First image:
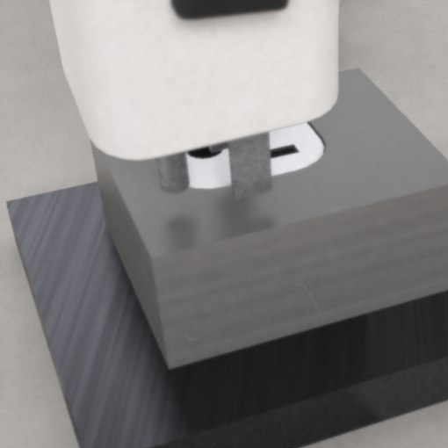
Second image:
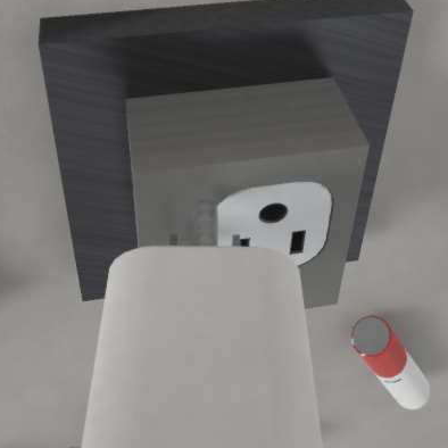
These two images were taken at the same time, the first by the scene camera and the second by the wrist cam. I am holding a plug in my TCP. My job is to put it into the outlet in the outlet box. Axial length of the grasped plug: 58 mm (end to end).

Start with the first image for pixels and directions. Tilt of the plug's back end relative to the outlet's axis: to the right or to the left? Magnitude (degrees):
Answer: right, 0.8 deg
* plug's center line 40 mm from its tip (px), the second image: (202, 435)
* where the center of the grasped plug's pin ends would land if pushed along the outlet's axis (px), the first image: (212, 195)

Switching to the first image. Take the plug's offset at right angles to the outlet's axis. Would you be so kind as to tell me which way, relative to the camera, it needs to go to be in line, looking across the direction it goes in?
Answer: Away from the camera

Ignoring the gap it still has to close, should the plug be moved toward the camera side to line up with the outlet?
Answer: No
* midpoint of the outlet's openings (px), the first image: (236, 142)
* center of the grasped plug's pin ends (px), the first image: (210, 177)
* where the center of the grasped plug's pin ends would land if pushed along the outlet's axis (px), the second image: (202, 212)
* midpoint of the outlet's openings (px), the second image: (271, 231)
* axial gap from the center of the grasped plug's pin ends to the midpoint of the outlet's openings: 3.6 mm

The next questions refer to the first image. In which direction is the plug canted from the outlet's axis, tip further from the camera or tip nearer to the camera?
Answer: further

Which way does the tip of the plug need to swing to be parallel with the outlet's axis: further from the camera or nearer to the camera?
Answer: nearer
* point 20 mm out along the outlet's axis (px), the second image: (297, 314)
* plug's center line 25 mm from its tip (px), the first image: (197, 51)
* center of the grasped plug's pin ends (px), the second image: (205, 226)
